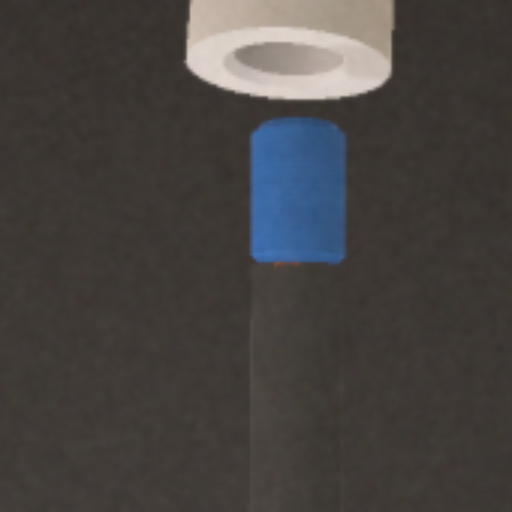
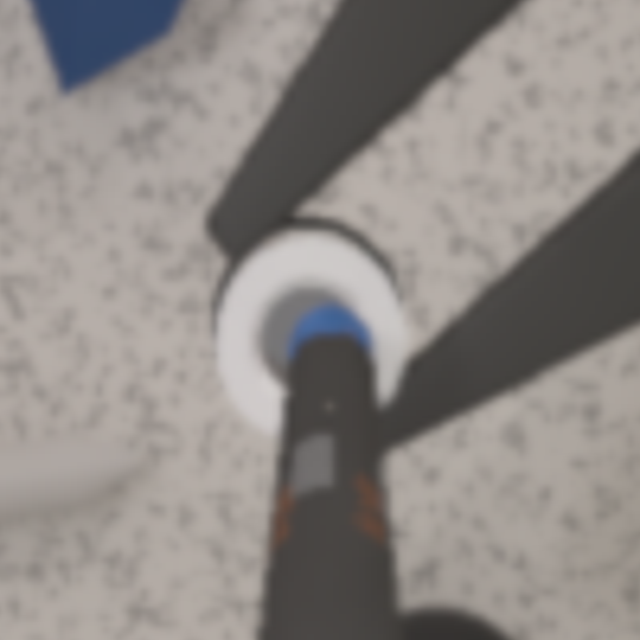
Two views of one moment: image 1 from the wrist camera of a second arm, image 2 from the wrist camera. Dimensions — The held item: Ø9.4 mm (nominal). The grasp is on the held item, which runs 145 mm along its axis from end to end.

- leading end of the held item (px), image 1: x=298, y=125
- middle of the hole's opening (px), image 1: x=288, y=66
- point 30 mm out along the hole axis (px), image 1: x=270, y=348
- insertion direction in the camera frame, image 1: [0.06, -1.00, -0.02]
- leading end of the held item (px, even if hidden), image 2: x=331, y=349
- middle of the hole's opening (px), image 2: x=310, y=343
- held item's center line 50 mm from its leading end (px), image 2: x=330, y=466
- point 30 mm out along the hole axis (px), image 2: x=314, y=373
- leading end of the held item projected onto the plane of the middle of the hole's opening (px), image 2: x=329, y=343
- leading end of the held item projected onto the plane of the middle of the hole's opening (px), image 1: x=302, y=61

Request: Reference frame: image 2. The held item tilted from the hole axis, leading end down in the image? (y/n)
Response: no

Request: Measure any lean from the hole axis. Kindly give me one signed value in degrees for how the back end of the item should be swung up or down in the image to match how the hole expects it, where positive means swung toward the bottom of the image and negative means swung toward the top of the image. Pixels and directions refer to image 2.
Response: -5°

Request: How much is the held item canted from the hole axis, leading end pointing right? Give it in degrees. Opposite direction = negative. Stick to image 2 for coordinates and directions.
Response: 1
